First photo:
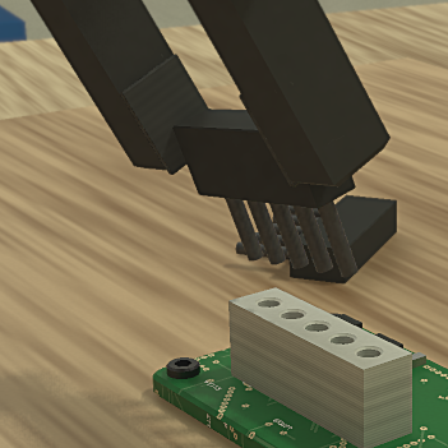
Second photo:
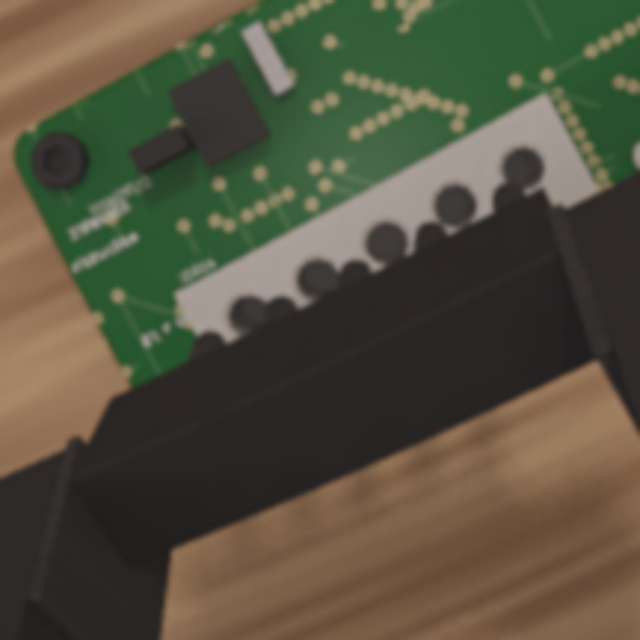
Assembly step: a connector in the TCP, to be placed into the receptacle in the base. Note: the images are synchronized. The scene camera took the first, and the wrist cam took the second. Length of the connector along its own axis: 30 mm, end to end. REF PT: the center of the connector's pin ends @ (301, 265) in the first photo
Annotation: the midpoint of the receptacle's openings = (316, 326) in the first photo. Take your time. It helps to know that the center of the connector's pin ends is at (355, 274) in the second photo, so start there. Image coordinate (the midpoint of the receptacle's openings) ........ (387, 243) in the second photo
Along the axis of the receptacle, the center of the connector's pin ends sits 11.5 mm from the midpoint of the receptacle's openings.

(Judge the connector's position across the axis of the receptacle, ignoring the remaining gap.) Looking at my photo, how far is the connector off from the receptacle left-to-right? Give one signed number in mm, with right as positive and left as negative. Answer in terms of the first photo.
-2.7 mm
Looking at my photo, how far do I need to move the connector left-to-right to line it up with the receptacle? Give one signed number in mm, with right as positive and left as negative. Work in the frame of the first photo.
+2.7 mm
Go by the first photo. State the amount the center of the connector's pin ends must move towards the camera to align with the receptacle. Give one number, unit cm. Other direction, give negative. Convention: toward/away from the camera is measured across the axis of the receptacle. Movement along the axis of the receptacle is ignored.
0.27
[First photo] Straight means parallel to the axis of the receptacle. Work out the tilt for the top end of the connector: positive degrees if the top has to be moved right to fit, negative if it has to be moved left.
+18°
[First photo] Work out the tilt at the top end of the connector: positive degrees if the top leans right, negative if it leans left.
-18°
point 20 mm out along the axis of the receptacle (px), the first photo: (315, 227)
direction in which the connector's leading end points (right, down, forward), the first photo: [0.29, 0.88, 0.37]
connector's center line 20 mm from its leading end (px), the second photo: (340, 366)
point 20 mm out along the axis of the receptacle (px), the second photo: (389, 253)
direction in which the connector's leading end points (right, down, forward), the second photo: [0.11, -0.23, 0.97]
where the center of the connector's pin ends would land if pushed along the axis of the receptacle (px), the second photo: (357, 267)
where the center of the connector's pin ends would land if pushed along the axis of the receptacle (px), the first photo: (302, 320)
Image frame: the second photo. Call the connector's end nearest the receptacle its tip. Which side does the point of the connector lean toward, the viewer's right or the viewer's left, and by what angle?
The viewer's right, 3°
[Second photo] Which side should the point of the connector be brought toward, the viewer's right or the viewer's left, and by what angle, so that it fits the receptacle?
The viewer's left, 3°
